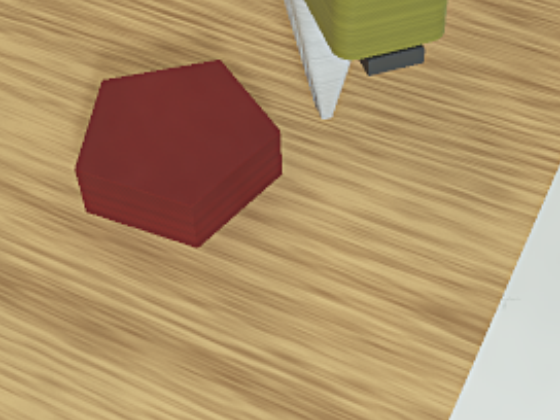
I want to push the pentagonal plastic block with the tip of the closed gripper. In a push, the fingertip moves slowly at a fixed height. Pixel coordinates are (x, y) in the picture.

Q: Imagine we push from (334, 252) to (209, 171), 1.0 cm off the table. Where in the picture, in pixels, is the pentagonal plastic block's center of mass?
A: (177, 148)

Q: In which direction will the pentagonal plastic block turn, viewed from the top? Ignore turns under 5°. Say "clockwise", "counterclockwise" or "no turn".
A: no turn
